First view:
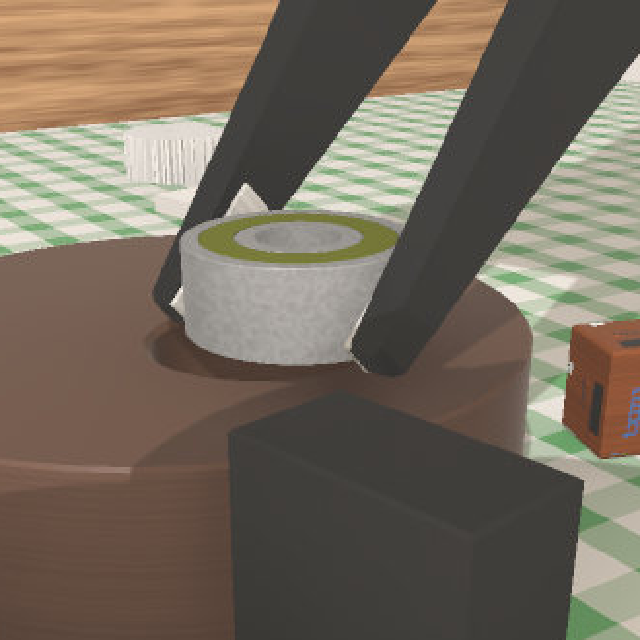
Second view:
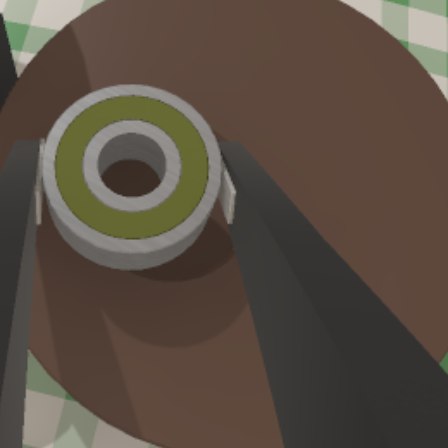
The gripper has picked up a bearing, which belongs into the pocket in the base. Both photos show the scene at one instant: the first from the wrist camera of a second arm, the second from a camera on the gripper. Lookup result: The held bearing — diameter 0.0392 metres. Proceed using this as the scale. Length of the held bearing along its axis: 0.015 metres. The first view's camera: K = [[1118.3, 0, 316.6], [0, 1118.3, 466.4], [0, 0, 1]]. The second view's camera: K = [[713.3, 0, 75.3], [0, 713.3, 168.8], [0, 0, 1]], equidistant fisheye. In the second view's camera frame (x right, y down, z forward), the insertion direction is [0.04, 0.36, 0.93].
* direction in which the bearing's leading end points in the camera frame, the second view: [0.04, 0.36, 0.93]
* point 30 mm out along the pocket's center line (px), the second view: (182, 148)
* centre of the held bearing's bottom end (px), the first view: (299, 324)
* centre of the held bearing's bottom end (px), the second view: (130, 188)
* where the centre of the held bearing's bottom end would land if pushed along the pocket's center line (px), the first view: (299, 351)
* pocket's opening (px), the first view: (261, 338)
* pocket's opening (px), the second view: (170, 196)
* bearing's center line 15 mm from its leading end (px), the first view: (298, 237)
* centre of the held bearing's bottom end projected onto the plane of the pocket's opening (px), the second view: (129, 195)
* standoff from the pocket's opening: 5 mm
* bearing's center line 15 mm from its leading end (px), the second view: (131, 165)
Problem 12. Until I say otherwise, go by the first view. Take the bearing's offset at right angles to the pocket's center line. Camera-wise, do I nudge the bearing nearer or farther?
farther
